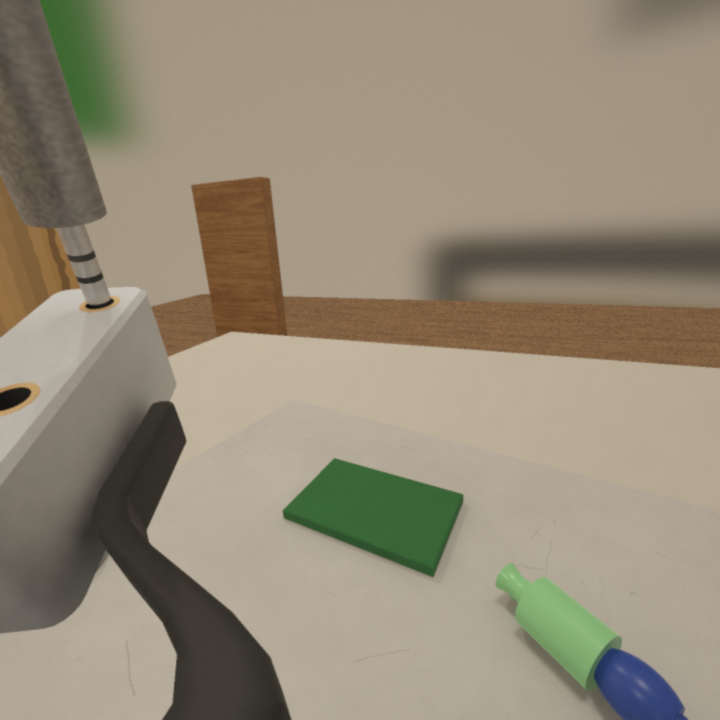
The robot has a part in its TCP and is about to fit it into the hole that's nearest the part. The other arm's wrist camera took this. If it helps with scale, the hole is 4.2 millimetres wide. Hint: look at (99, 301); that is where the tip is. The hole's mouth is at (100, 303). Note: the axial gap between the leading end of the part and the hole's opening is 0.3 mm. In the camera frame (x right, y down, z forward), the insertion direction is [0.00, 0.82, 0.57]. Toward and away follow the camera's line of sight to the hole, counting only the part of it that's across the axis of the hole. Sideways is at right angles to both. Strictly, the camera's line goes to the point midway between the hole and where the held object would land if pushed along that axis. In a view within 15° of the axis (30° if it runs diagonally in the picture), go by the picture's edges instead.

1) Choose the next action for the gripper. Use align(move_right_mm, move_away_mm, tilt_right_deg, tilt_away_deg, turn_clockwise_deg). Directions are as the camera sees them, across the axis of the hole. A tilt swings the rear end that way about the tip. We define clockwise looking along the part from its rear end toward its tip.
align(0.0, -0.1, -1, 5, 0)
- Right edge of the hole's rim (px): (114, 300)
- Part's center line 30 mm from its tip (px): (11, 74)
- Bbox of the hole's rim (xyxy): [85, 297, 114, 309]
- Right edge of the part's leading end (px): (108, 300)
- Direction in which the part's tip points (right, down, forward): [-0.07, 0.78, 0.62]
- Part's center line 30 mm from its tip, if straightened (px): (4, 73)
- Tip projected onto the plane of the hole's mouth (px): (100, 303)
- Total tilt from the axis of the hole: 5 degrees
